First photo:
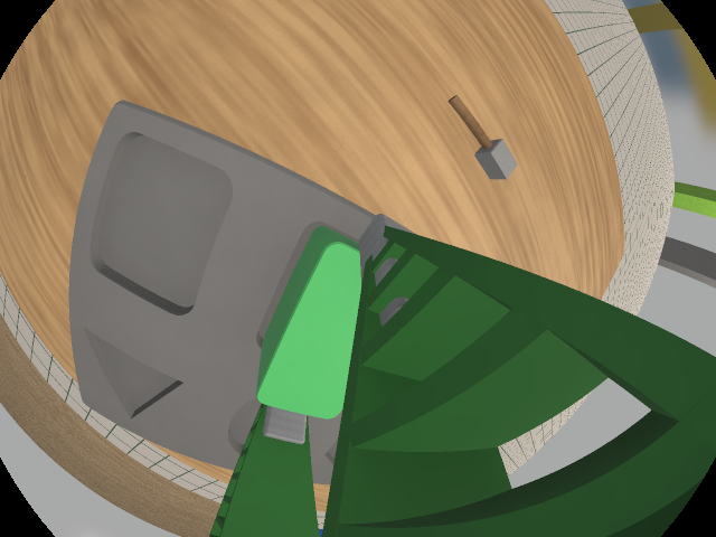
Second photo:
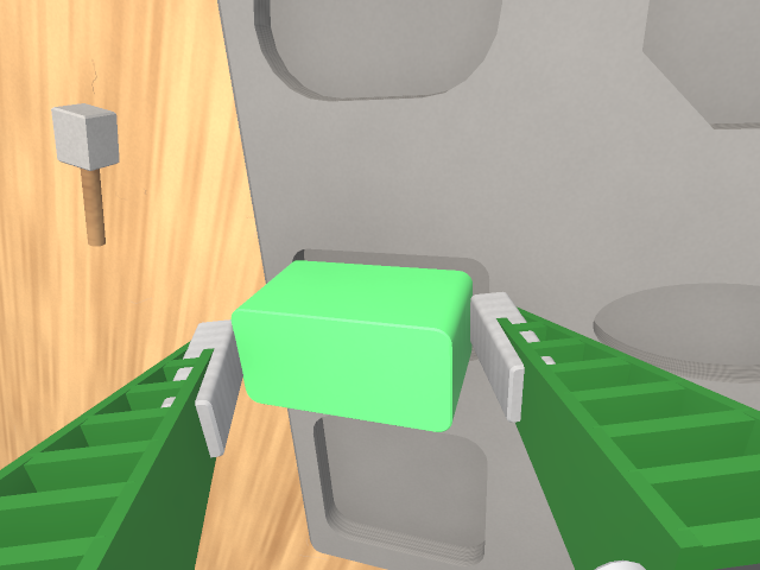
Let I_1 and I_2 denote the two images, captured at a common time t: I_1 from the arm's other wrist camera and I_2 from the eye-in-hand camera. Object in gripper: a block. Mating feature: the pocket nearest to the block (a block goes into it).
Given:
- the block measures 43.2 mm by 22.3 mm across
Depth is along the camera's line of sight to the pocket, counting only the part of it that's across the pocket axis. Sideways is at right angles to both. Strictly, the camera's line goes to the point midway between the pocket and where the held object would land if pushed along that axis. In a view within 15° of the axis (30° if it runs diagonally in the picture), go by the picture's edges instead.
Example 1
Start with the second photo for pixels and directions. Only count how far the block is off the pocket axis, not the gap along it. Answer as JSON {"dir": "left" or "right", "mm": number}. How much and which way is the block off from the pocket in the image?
{"dir": "left", "mm": 1}
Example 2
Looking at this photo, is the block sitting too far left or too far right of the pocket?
It's sitting too far left.
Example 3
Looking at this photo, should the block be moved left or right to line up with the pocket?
It should be moved right.
